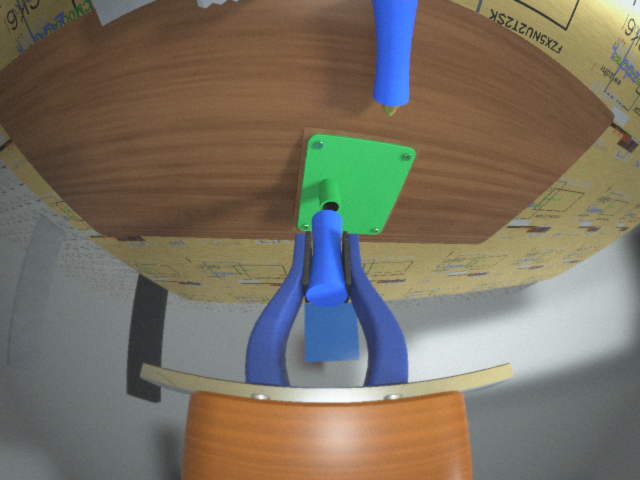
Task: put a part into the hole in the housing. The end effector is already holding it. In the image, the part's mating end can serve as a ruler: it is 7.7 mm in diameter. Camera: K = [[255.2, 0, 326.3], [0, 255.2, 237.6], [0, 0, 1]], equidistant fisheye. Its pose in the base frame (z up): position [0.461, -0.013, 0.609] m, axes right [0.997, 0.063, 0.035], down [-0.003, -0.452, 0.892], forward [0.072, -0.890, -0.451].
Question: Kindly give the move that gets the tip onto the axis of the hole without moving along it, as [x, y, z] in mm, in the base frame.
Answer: [2.1, 0.8, -0.2]
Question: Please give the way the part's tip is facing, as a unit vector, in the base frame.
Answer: [0.06, -0.35, -0.93]
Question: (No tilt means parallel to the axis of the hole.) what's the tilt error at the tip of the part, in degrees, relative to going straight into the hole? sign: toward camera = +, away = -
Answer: -9°
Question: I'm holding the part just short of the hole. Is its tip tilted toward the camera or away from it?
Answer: Away from the camera.
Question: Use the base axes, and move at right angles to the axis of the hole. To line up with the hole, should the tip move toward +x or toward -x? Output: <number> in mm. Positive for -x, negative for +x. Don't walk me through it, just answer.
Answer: -2
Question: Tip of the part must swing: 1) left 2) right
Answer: 1
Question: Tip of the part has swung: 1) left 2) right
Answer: 2
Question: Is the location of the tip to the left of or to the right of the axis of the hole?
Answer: Left
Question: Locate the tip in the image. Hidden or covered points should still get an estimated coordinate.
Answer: (326, 211)
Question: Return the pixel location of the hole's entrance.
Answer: (330, 207)
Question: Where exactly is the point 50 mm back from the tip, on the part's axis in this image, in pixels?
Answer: (326, 288)
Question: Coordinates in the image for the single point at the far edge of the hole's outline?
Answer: (331, 213)
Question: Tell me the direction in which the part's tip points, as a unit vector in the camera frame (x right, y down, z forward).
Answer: [0.00, -0.67, 0.74]
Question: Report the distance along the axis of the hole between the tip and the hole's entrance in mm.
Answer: 2 mm
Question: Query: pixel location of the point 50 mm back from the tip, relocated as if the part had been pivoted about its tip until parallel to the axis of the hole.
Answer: (335, 297)
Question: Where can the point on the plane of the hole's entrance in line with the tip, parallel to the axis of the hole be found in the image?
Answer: (326, 208)
